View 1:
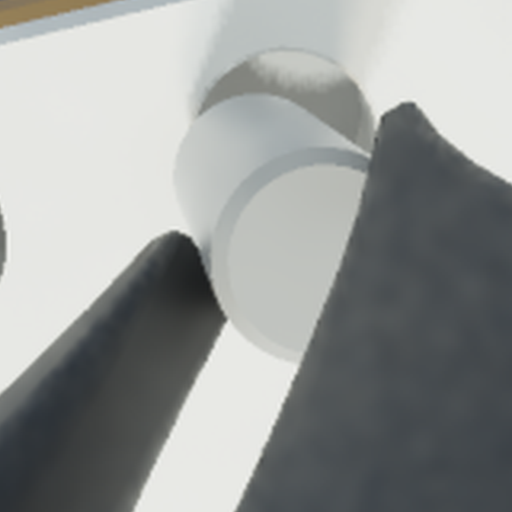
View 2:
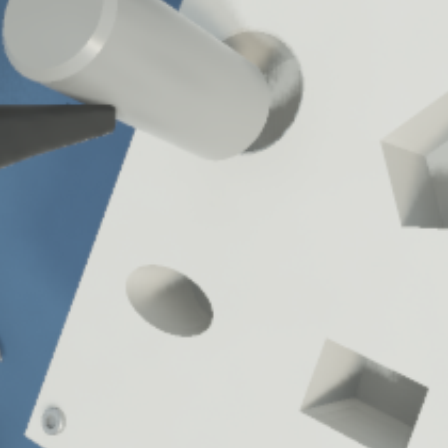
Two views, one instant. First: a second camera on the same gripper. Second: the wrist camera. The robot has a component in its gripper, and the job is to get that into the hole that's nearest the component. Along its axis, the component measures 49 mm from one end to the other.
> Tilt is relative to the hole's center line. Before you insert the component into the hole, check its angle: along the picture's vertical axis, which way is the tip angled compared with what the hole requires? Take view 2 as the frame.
Down

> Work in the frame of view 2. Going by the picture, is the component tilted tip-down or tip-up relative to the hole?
tip-down

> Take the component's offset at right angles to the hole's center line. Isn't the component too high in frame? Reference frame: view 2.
No

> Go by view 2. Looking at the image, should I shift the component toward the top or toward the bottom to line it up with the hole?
Shift it toward the top of the image.

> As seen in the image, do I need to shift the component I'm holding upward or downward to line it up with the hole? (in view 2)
upward
